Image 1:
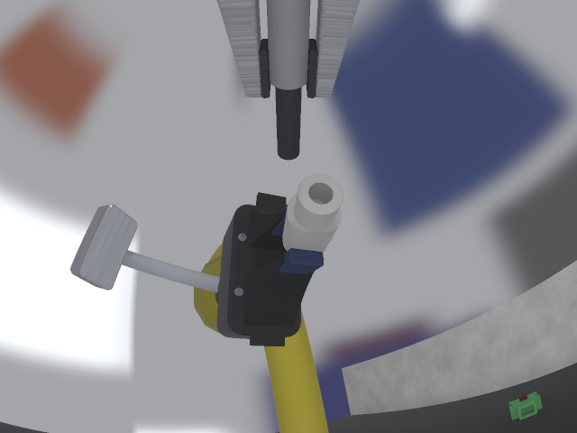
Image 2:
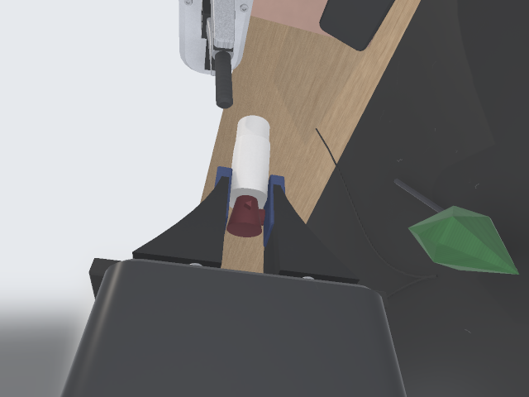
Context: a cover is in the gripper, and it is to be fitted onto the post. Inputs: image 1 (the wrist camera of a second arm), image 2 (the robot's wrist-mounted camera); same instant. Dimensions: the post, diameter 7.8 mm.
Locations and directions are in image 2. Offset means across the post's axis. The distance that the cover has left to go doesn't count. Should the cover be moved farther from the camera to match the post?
No

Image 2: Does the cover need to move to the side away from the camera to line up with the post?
No

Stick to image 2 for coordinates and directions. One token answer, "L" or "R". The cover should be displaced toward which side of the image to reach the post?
L

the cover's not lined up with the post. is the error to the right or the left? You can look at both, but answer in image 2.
to the right

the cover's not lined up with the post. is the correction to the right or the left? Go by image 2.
to the left

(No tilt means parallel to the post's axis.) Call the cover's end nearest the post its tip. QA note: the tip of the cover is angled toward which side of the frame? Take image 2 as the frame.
Right

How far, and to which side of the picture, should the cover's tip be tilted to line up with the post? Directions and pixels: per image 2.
8° to the left

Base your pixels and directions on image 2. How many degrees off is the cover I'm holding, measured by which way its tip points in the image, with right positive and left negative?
8°

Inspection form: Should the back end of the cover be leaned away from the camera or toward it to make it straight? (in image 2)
The back end should be leaned 6° away from the camera.

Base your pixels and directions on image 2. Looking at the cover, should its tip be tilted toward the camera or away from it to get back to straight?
toward
